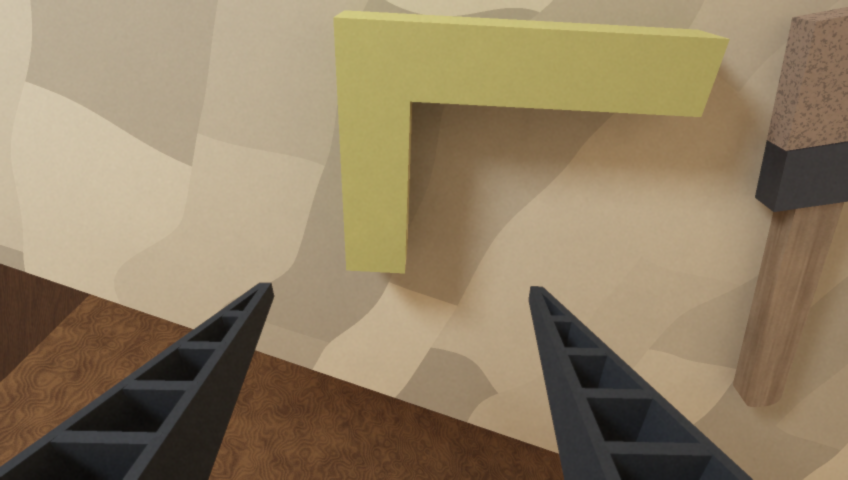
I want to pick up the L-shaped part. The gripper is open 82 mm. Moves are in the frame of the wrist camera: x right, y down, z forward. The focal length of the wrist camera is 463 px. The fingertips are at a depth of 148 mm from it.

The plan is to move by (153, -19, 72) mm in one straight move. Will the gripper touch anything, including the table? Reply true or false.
true

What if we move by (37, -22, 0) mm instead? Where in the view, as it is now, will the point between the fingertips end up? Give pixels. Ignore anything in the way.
(517, 222)

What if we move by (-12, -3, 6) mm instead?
(366, 280)

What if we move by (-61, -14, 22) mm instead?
(238, 246)

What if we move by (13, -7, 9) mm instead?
(439, 266)

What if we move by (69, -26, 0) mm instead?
(615, 210)

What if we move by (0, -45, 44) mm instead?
(405, 171)

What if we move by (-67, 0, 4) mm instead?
(198, 289)

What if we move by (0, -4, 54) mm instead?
(407, 268)
